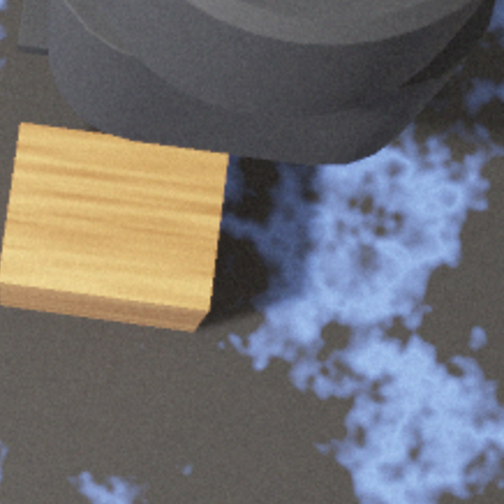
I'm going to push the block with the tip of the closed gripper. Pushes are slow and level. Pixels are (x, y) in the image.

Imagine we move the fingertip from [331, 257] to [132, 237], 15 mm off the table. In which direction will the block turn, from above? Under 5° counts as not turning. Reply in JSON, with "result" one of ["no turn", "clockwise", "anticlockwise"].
{"result": "no turn"}
